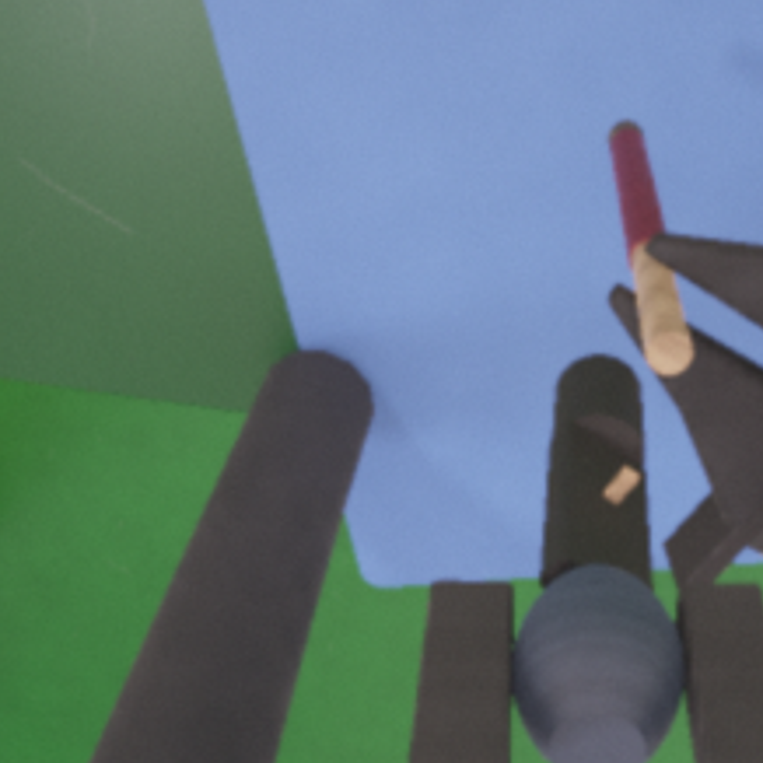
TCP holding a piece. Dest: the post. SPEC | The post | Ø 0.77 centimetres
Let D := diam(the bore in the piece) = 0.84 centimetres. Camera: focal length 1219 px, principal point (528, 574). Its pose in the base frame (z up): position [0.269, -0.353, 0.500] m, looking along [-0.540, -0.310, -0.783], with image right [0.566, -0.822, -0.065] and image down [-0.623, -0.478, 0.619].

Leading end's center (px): (598, 393)
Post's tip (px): (669, 353)
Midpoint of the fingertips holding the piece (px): (594, 605)
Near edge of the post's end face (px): (666, 332)
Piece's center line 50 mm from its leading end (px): (597, 581)
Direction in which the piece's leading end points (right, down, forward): [0.05, -0.58, 0.81]
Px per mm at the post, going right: 6.0
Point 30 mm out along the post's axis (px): (686, 441)
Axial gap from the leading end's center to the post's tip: 18.1 mm
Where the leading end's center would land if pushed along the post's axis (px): (594, 343)

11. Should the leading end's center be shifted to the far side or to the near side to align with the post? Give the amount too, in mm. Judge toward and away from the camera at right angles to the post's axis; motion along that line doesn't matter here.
Far side, 4.1 mm

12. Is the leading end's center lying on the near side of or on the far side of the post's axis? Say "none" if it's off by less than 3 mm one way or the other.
Near side

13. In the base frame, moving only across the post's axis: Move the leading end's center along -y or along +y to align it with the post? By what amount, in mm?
-y, 11.5 mm

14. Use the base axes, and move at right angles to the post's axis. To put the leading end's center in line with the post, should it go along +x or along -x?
+x

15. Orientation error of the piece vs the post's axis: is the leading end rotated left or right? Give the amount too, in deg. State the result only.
Right, 2 deg

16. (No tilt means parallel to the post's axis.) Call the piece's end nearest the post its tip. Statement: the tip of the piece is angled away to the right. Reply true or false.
true

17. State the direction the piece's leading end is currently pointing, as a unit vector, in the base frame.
[-0.05, -0.01, -1.00]

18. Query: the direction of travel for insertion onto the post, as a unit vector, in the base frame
[-0.07, 0.02, -1.00]

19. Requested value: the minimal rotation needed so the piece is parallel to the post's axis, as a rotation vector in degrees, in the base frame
[2, 1, 0]
